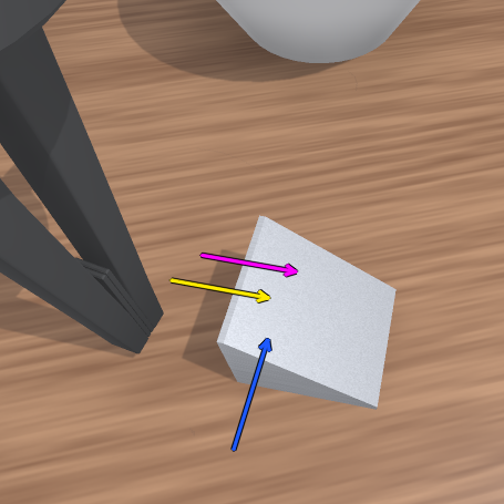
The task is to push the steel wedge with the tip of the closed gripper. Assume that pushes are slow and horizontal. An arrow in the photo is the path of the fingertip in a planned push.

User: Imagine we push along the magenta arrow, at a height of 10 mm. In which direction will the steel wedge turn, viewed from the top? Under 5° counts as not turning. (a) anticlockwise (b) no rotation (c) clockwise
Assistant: c
